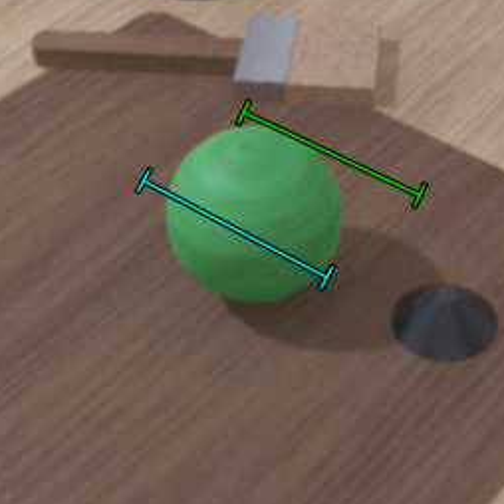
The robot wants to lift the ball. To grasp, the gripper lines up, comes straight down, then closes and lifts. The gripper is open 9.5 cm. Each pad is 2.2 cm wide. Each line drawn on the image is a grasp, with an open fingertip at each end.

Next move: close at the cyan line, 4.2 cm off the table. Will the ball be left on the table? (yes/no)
no
